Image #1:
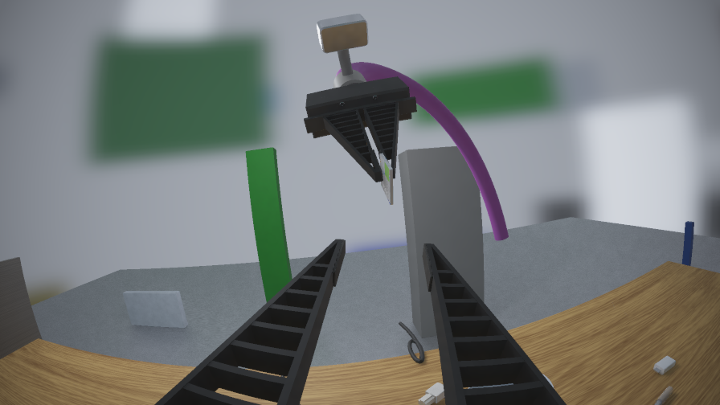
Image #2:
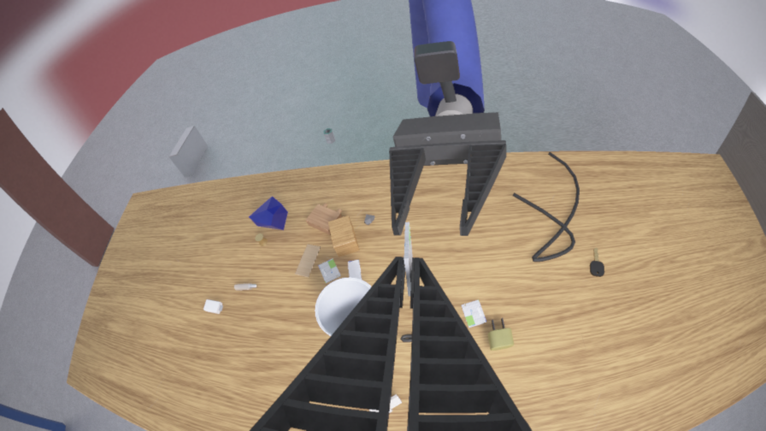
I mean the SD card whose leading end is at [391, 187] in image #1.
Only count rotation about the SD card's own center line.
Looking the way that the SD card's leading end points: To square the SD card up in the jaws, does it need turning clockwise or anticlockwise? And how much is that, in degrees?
7 degrees clockwise
